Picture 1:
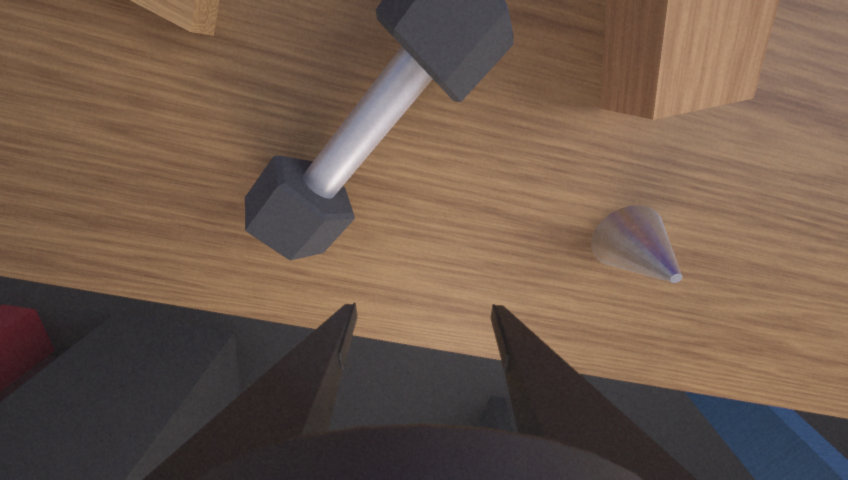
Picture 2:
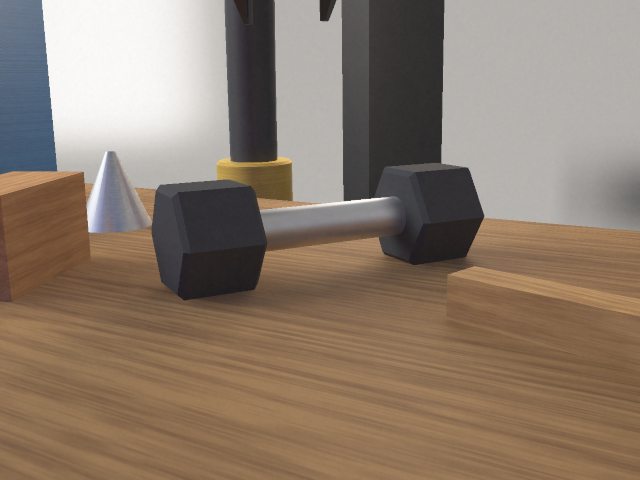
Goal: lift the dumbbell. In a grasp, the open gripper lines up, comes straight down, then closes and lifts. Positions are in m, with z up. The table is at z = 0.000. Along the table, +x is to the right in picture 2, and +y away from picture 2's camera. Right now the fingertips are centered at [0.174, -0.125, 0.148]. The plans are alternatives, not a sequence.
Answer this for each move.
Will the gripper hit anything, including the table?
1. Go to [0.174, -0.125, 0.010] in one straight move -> No
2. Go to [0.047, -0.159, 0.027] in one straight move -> Yes
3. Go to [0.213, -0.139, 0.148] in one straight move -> No
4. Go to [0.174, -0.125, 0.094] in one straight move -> No
